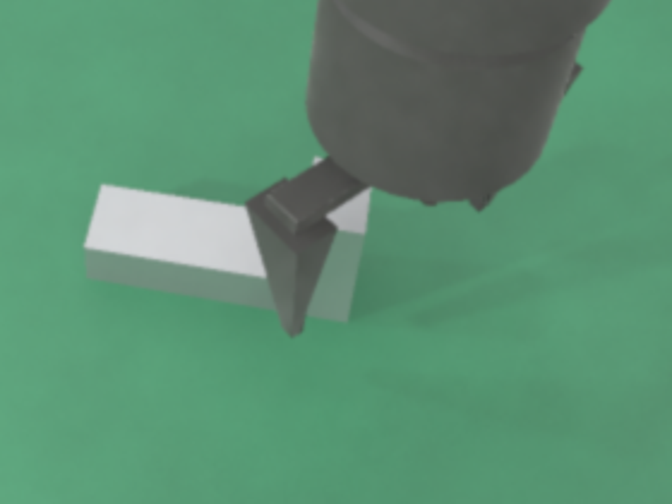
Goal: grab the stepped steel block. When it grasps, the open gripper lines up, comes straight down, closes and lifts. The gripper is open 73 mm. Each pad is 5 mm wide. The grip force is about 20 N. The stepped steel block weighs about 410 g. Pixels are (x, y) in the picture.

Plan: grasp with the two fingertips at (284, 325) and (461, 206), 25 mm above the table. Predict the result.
A finger catches its edge, and pushes it aside.
